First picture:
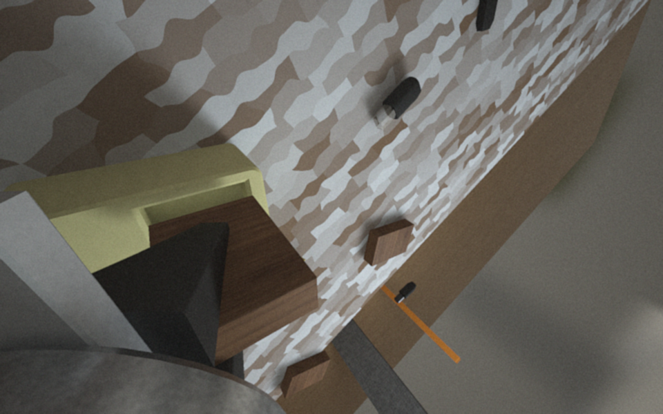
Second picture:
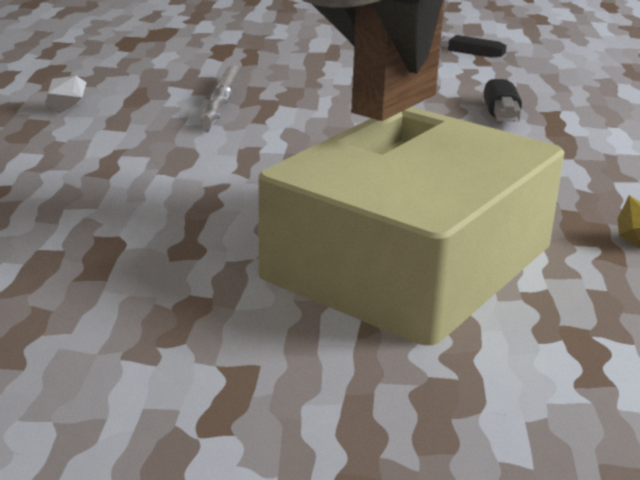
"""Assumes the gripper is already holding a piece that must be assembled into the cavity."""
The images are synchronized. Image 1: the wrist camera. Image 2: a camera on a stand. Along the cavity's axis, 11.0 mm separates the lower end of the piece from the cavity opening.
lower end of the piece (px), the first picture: (209, 222)
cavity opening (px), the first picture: (202, 212)
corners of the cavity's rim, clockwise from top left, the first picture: (138, 211), (245, 183), (252, 212), (155, 244)
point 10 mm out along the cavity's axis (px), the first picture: (207, 223)
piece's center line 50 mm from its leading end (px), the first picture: (245, 307)
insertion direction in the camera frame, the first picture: [-0.55, -0.45, 0.70]
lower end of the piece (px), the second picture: (394, 103)
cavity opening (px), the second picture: (392, 130)
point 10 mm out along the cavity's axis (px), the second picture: (394, 107)
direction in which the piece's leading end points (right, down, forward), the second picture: [-0.03, 0.89, 0.45]
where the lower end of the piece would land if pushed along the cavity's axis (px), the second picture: (392, 129)
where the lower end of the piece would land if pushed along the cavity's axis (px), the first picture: (204, 210)
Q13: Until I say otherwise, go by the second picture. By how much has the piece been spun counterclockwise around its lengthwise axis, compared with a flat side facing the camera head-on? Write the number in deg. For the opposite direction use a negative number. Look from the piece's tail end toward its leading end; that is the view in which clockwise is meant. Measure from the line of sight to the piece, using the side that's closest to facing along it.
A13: -31
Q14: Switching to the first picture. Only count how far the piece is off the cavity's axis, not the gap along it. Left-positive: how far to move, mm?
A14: 1 mm
